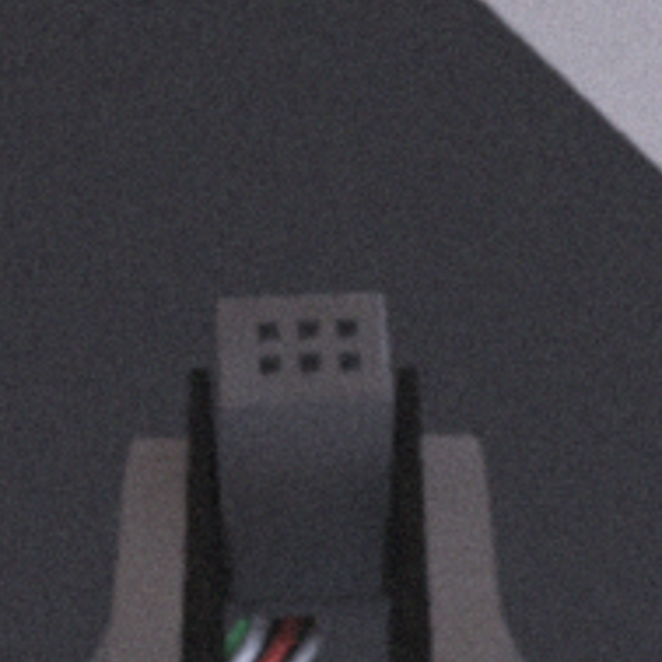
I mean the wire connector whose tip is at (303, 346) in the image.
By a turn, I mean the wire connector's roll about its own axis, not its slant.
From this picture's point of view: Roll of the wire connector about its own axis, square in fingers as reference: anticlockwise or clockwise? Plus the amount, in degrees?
2.2 degrees anticlockwise
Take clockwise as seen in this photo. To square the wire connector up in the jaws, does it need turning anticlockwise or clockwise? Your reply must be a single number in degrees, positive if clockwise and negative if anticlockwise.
2.2
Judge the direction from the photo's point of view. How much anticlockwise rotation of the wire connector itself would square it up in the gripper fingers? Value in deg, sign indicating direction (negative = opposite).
-2.2
